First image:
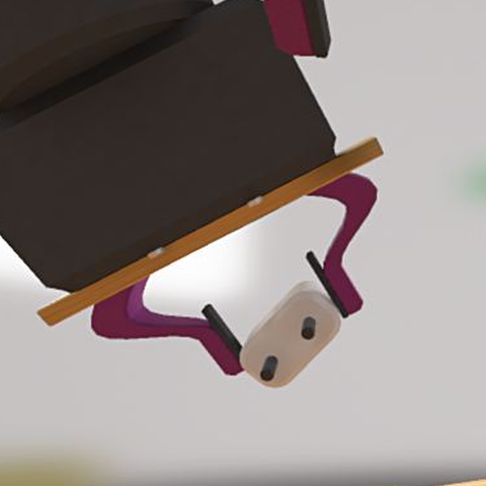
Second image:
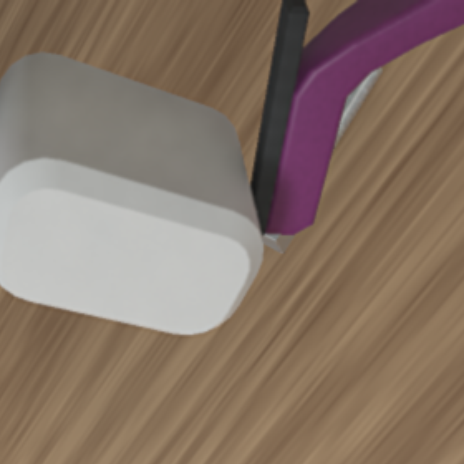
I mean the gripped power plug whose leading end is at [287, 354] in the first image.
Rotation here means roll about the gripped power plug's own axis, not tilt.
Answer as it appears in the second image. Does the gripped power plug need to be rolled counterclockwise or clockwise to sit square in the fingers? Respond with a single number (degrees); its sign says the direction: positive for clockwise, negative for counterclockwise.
-17
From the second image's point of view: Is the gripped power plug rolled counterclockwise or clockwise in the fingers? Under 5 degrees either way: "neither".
clockwise
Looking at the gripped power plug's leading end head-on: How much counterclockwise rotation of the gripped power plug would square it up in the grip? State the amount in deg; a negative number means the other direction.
-17
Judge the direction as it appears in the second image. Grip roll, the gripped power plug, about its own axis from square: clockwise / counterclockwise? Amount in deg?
clockwise, 17 degrees
